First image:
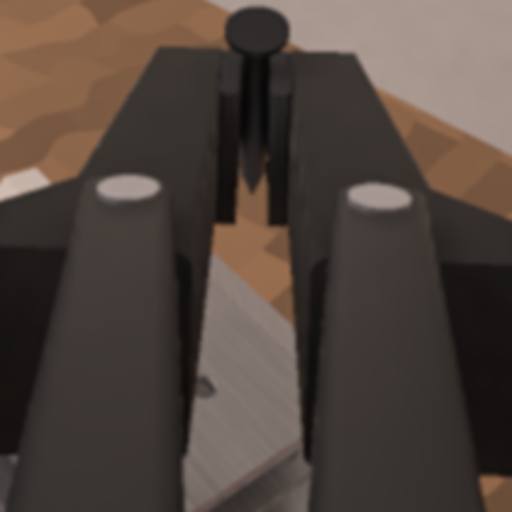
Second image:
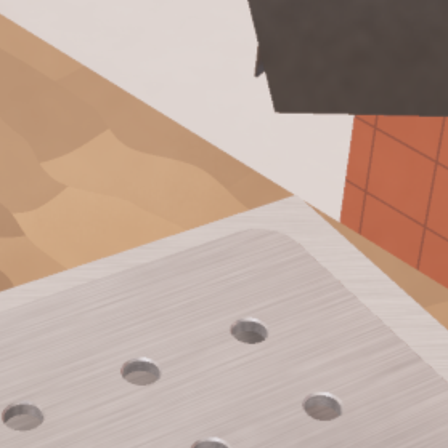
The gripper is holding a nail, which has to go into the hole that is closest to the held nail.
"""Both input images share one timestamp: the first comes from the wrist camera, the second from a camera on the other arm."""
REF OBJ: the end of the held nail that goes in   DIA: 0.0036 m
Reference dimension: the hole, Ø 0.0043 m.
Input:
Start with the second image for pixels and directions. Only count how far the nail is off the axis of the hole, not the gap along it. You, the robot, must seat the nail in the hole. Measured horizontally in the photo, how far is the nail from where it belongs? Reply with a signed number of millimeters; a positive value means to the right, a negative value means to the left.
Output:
-2.1 mm
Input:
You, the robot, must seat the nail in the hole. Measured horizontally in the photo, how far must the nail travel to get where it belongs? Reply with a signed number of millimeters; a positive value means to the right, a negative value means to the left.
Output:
+2.1 mm
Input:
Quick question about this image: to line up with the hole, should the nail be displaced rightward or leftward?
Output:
It should be displaced rightward.
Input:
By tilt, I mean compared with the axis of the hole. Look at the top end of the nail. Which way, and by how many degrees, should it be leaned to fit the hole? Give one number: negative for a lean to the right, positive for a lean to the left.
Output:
+17°
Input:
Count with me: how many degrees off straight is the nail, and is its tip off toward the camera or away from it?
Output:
14 degrees, away from the camera.
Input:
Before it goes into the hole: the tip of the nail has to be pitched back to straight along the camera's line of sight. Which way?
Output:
Toward the lens
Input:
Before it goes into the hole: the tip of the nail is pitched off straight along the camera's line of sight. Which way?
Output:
Away from the lens
